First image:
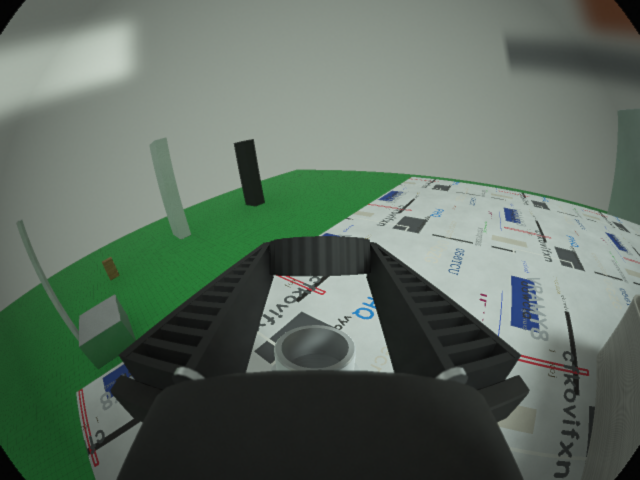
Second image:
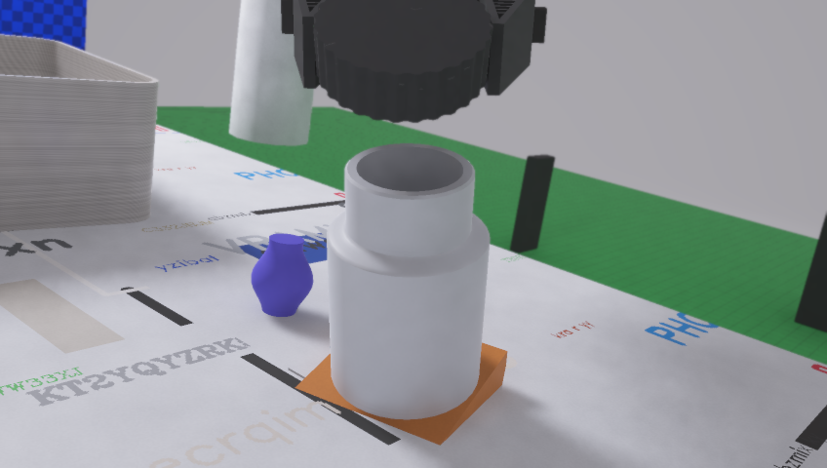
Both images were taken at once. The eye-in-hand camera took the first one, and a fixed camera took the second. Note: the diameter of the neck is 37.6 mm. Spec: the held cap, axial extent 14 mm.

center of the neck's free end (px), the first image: (315, 345)
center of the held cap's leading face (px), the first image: (320, 273)
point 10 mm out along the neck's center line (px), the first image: (314, 328)
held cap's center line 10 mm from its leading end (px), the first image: (319, 251)
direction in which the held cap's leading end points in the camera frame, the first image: [0.02, 0.99, -0.10]
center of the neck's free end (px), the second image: (410, 167)
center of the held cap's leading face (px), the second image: (402, 68)
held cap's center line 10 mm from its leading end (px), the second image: (403, 35)
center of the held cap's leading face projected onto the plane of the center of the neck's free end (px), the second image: (400, 181)
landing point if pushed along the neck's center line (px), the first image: (320, 334)
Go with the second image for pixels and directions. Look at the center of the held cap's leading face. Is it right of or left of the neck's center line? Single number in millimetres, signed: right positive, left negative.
-3
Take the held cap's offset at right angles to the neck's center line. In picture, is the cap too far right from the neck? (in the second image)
No
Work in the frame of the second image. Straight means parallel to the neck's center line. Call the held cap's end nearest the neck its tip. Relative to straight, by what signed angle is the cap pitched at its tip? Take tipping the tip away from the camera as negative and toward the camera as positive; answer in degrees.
-18°
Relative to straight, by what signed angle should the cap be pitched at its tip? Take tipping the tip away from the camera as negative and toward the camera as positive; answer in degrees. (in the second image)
+18°
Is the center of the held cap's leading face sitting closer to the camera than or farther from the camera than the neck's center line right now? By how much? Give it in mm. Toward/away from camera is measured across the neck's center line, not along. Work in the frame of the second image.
9 mm closer
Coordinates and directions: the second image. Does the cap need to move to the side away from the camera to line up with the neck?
Yes
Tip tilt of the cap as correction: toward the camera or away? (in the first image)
As correction, the tip should be tilted 18° away from the camera.
